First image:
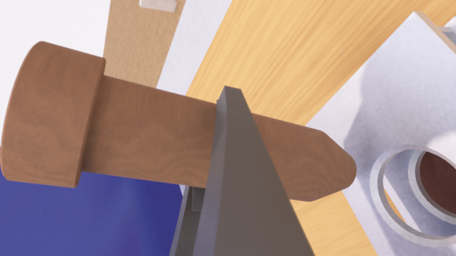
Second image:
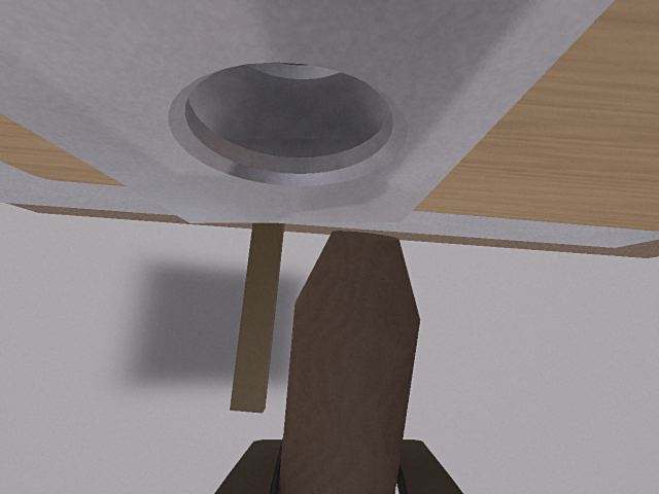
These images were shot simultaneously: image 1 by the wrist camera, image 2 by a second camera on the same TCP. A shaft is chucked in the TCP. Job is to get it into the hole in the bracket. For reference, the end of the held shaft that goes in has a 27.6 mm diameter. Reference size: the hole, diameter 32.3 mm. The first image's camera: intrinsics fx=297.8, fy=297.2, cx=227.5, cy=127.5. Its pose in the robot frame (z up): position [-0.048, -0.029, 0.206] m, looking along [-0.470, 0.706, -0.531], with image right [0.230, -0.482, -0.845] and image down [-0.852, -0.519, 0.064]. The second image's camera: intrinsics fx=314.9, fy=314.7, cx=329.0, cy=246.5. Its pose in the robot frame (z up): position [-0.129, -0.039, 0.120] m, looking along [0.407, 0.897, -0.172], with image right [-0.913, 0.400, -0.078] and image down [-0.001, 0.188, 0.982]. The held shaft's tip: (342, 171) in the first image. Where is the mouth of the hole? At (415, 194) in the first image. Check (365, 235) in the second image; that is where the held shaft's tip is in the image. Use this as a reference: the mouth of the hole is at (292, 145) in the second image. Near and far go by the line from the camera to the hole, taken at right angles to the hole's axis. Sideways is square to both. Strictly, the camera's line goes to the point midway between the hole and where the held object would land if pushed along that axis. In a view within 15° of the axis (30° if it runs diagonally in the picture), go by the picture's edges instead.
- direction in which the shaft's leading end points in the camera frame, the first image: [0.90, 0.20, 0.38]
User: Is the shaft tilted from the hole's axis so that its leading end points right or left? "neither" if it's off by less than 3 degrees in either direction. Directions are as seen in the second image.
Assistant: right
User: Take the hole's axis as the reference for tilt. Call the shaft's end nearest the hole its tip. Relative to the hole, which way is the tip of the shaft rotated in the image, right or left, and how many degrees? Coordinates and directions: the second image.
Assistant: Right, 7 degrees
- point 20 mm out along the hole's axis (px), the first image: (379, 208)
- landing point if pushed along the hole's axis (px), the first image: (360, 166)
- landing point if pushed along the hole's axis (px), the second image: (363, 186)
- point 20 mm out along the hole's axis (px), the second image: (291, 268)
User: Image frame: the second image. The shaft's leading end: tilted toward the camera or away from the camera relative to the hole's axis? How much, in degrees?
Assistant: toward, 18 degrees
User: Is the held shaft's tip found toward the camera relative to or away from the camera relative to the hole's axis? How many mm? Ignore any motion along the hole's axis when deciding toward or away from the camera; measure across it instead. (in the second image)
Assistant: away, 19 mm
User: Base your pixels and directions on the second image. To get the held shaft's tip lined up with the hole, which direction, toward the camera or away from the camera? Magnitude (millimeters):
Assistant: toward, 19 mm
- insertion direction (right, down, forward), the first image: [0.88, -0.11, 0.47]
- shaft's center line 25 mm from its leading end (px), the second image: (352, 344)
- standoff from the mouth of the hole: 11 mm
